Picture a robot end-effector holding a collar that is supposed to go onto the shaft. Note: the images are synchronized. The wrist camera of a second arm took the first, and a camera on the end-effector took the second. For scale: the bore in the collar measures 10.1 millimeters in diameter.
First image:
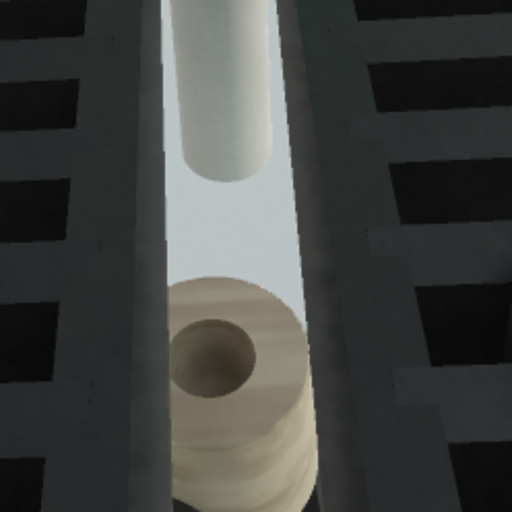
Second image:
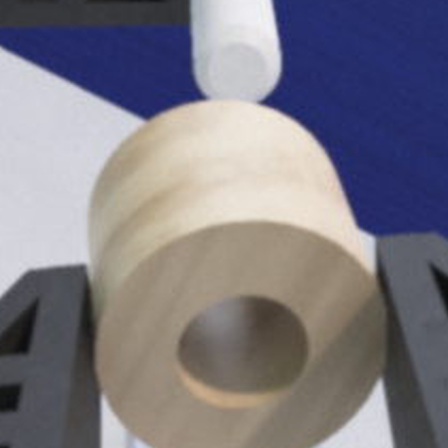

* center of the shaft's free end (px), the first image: (227, 159)
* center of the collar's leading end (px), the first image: (210, 357)
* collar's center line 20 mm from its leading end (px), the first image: (224, 454)
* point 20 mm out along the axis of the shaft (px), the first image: (235, 293)
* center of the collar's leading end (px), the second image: (214, 221)
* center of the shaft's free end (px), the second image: (238, 71)
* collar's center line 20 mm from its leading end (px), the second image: (241, 347)
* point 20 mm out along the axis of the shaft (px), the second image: (247, 159)
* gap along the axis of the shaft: 28.0 mm
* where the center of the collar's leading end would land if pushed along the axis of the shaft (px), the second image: (206, 90)
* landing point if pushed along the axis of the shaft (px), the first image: (196, 176)
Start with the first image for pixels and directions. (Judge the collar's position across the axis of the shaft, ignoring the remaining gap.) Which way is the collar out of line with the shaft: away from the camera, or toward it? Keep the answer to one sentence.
It is out of line toward the camera.
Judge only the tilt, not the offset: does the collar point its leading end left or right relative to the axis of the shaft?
left
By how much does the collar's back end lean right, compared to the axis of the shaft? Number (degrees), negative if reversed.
2
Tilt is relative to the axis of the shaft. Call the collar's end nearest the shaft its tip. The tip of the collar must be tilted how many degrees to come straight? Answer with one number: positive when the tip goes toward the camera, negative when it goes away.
-4°
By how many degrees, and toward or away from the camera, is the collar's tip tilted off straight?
4 degrees, toward the camera.
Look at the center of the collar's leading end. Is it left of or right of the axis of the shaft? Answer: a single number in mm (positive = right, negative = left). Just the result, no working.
-3.2
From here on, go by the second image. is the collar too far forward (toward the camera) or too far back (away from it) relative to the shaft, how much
too far back, 1.6 mm
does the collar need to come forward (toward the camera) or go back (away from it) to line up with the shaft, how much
forward, 1.6 mm
